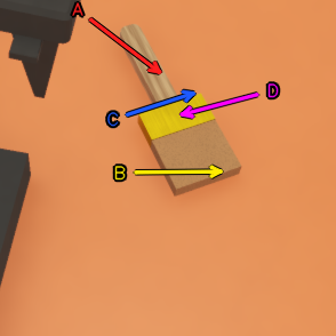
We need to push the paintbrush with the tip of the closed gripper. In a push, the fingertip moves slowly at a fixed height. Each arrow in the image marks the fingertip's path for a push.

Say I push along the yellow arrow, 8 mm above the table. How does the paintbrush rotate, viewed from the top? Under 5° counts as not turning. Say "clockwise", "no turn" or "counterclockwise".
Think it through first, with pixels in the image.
The push goes from [135, 172] to [220, 171].
In the image, it goes mostly right.
The center of mass is at [173, 116].
The push's line passes below the center of mass.
Pushing right, below the center of mass, turns it counterclockwise.
Answer: counterclockwise
